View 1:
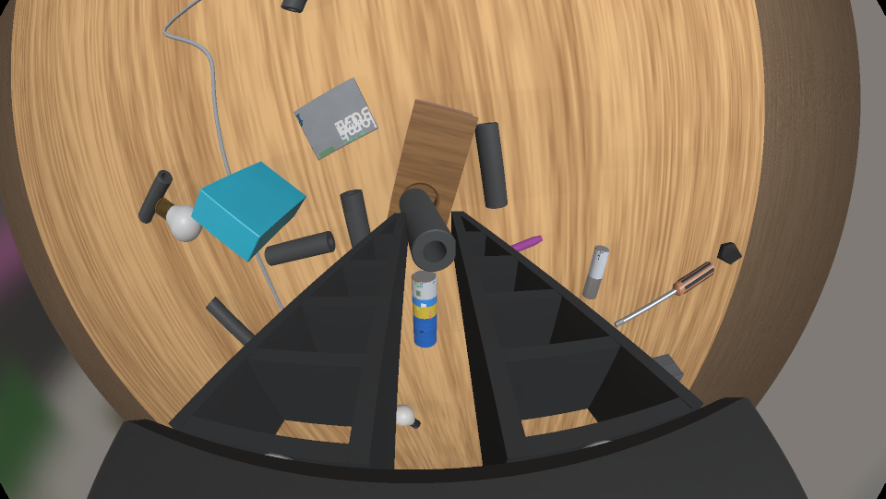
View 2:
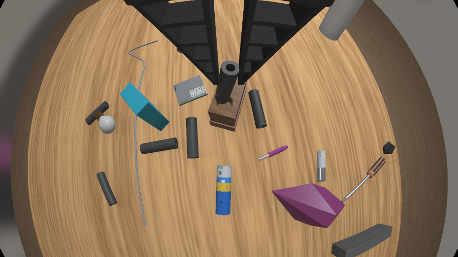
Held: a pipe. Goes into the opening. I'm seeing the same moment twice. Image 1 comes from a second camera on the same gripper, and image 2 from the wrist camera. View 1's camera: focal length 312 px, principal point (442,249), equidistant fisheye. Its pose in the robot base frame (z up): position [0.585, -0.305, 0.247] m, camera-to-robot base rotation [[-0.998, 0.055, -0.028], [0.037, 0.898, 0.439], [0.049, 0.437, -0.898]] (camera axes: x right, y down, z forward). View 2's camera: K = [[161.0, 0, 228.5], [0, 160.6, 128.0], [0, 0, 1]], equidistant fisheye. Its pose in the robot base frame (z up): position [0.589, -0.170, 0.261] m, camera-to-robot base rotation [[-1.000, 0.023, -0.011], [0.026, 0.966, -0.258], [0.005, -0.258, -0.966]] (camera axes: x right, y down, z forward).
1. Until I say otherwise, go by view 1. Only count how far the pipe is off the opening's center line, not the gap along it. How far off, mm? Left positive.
2.9 mm

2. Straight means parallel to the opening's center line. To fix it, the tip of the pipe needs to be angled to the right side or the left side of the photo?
It needs to be angled to the right side.

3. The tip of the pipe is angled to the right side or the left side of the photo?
It is angled to the left side.

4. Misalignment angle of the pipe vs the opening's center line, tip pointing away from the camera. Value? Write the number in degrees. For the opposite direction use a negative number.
1.5
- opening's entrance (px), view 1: (420,201)
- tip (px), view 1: (414,203)
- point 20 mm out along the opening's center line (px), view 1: (419,213)
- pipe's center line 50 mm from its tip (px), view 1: (430,240)
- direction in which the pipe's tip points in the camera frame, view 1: [-0.20, -0.42, 0.88]
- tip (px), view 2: (222,97)
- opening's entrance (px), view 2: (224,102)
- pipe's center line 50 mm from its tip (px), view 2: (228,74)
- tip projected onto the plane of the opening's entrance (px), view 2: (222,100)
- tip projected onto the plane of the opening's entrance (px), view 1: (415,198)

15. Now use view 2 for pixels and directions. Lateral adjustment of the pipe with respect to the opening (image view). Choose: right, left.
Right

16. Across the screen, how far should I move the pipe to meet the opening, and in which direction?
2.5 mm to the right
